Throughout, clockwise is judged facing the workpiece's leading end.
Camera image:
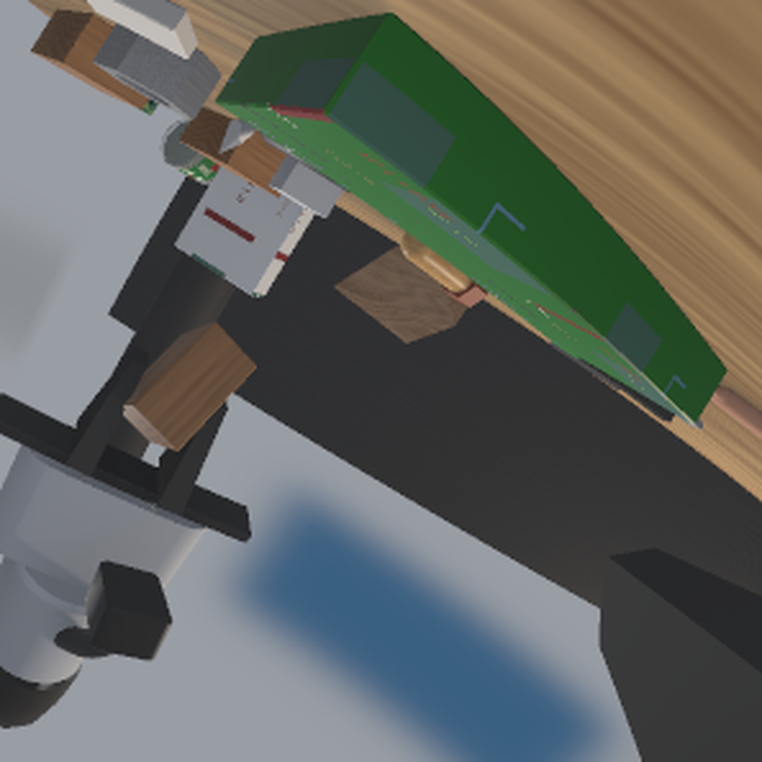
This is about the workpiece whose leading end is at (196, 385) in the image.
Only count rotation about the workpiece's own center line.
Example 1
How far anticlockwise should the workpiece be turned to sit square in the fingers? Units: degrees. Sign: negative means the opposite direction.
19
